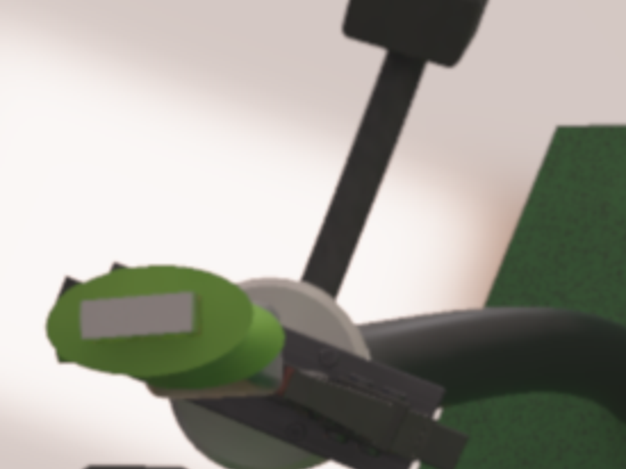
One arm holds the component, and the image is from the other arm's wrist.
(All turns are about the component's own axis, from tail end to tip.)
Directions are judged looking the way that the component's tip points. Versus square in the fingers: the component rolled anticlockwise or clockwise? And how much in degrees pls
Clockwise, 25 degrees
